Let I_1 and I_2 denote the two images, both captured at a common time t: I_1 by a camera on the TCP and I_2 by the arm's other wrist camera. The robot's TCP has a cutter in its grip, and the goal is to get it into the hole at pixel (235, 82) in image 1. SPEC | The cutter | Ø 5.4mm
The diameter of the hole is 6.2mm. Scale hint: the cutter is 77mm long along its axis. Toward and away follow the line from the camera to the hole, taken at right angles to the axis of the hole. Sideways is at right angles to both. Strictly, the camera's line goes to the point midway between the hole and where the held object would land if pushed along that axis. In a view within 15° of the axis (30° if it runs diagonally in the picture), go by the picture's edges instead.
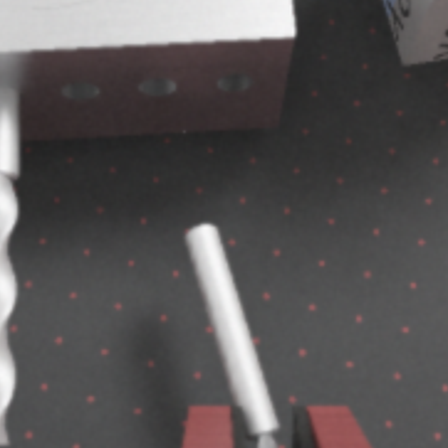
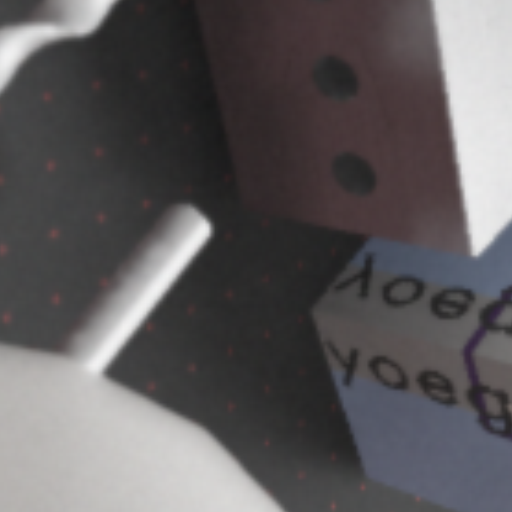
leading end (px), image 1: (199, 230)
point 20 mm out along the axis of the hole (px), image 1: (244, 191)
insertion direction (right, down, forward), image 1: [-0.06, -0.94, 0.33]
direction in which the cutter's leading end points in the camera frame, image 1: [-0.28, -0.91, 0.31]
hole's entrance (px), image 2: (353, 174)
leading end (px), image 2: (191, 217)
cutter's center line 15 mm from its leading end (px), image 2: (115, 311)
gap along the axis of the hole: 24.9 mm
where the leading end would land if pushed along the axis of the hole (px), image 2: (313, 116)
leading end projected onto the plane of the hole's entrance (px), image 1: (191, 96)
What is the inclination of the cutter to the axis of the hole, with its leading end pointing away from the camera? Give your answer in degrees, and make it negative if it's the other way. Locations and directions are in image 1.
-1
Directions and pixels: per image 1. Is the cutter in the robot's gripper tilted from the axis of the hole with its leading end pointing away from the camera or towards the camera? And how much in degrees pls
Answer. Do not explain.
1 degree towards
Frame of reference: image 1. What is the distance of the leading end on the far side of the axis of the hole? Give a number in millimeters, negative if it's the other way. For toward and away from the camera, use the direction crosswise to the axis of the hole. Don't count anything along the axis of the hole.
3.8
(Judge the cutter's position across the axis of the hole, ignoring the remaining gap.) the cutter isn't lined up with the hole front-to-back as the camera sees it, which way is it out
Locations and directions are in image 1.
back, away from the camera
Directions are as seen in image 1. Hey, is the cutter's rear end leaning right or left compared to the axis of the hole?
right
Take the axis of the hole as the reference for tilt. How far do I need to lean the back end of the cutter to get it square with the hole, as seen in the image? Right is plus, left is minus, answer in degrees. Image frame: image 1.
-13°
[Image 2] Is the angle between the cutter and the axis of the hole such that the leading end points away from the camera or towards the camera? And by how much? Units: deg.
9 degrees towards
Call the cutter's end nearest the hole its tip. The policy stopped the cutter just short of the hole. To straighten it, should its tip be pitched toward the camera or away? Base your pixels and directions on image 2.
Its tip should be pitched away from the camera.
